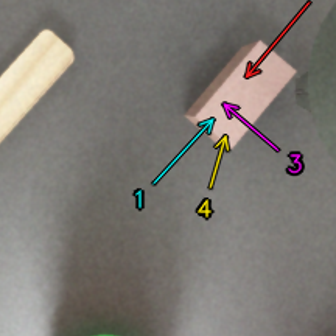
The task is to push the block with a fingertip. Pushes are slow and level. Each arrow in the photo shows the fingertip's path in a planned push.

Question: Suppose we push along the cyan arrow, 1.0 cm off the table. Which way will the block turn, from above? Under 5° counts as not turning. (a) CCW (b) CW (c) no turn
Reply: c
